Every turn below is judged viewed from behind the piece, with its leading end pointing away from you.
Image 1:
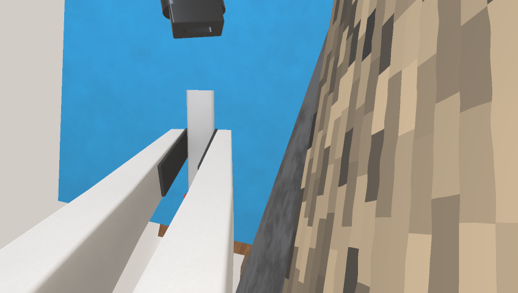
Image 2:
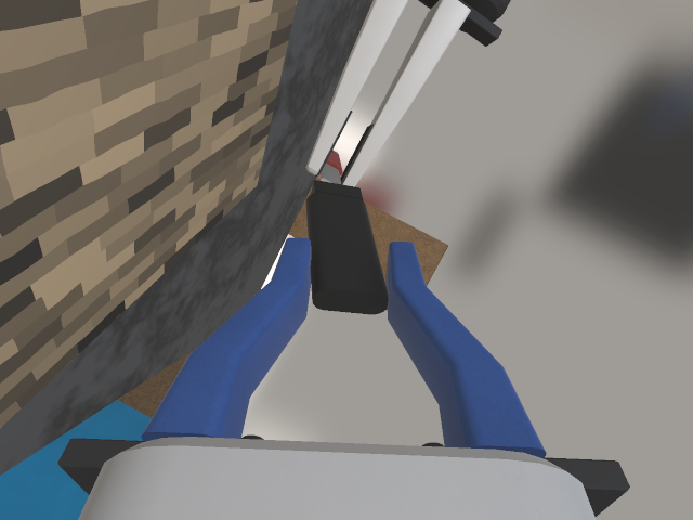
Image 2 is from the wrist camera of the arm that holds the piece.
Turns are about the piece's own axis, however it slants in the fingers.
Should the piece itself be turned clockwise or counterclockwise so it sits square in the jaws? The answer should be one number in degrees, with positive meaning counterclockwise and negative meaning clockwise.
14
